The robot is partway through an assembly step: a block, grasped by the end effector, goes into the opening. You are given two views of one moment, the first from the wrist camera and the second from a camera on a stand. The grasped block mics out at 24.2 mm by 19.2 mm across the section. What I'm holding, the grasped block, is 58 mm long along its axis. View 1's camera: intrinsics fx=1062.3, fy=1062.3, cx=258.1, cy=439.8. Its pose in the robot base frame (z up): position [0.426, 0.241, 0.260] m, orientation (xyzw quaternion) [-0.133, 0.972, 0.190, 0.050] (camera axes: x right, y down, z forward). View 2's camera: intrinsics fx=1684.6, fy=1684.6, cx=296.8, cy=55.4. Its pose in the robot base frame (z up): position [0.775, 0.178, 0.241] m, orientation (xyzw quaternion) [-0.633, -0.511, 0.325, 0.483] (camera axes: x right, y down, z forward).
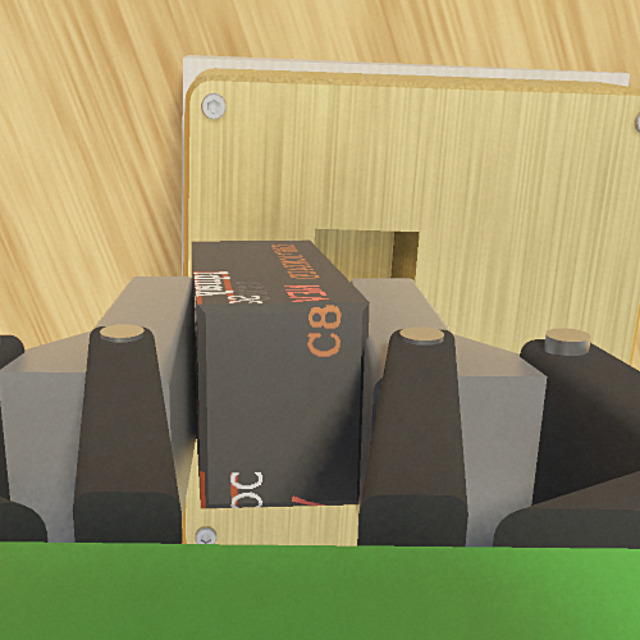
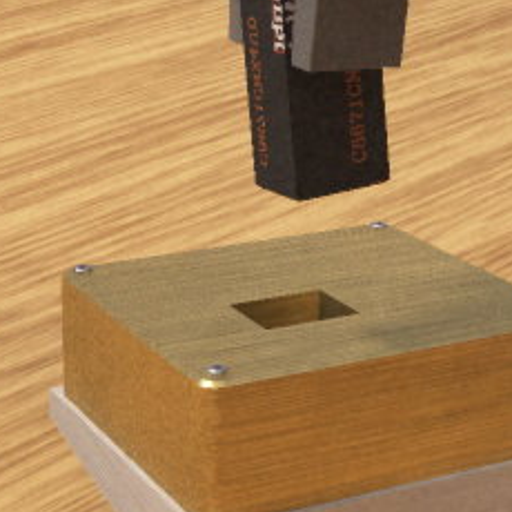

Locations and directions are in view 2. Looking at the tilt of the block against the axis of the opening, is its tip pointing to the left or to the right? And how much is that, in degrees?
Right, 5 degrees

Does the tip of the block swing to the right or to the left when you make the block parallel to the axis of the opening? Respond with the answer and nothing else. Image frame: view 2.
Left

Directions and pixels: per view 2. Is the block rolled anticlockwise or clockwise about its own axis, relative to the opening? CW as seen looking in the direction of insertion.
Anticlockwise

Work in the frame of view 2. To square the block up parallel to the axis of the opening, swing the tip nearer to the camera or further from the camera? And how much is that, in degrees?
Further, 1 degree

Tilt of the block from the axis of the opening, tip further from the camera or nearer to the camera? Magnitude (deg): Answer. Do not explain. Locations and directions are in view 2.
Nearer, 1 degree

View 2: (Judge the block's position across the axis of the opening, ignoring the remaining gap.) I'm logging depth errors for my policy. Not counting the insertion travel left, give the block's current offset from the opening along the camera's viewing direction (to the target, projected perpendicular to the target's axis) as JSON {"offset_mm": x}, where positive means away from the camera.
{"offset_mm": -22.7}
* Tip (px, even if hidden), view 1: [250, 313]
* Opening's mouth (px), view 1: [362, 294]
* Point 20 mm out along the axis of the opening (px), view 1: [375, 320]
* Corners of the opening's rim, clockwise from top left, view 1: [314, 228], [419, 231], [408, 356], [308, 354]
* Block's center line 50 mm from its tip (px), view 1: [277, 392]
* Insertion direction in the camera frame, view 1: [-0.02, -0.36, 0.93]
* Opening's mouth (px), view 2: [294, 309]
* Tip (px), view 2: [322, 185]
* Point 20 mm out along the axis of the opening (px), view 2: [294, 229]
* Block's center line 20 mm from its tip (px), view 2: [315, 99]
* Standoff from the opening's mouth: 37.0 mm
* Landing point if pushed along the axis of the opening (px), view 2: [321, 341]
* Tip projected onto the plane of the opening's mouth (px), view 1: [247, 266]
